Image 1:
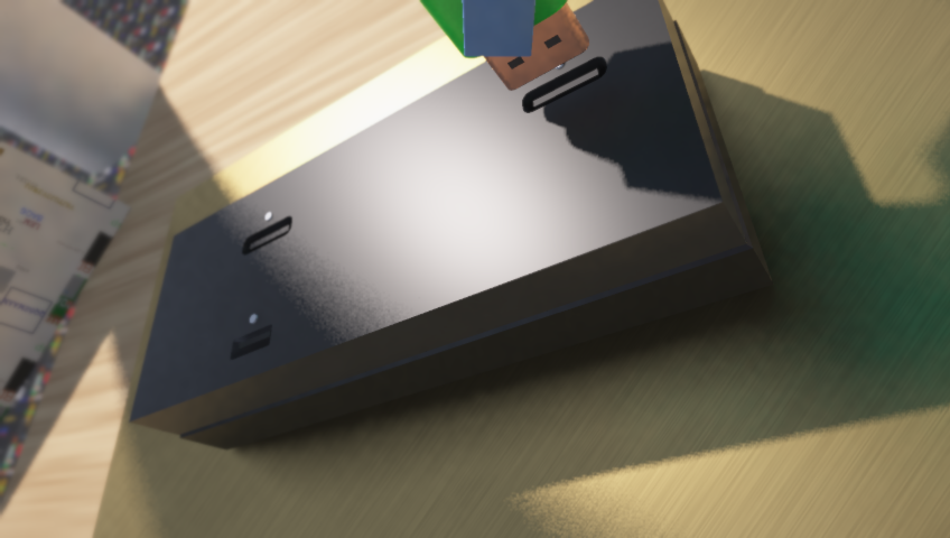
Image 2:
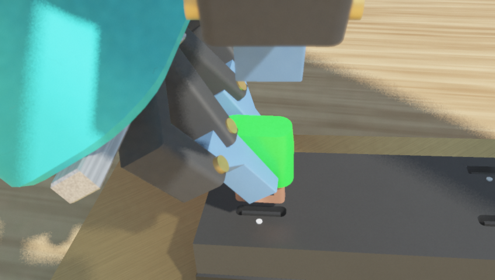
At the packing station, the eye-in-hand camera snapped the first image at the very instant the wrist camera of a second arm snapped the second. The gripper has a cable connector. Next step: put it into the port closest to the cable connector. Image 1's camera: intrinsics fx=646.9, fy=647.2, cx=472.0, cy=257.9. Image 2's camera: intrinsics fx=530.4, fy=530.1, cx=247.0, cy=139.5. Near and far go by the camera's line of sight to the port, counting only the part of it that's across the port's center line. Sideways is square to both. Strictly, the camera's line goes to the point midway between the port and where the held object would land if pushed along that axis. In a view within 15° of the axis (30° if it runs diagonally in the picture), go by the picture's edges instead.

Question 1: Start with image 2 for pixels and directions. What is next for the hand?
Swing the cable connector's top 9° farther from the camera, pivoting on its leading end. Then slide it straight in.
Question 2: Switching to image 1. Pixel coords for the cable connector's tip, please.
(547, 64)
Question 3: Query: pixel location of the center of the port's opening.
(562, 85)
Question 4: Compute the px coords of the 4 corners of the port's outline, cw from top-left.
(521, 95), (603, 52), (608, 74), (523, 116)
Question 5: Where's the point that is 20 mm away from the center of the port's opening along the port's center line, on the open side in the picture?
(505, 7)
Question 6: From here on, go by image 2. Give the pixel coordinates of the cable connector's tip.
(260, 197)
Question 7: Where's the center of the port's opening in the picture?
(261, 210)
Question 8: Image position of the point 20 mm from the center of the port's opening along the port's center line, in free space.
(258, 162)
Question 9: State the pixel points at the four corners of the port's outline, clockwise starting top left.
(237, 204), (286, 206), (285, 217), (234, 214)
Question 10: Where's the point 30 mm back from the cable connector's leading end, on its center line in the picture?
(256, 128)
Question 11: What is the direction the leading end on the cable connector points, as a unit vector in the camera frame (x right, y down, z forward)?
[0.05, 0.74, 0.67]
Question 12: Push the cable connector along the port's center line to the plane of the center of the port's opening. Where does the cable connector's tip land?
(261, 210)
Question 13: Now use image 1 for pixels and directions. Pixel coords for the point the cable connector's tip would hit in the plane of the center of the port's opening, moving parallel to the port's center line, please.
(562, 85)
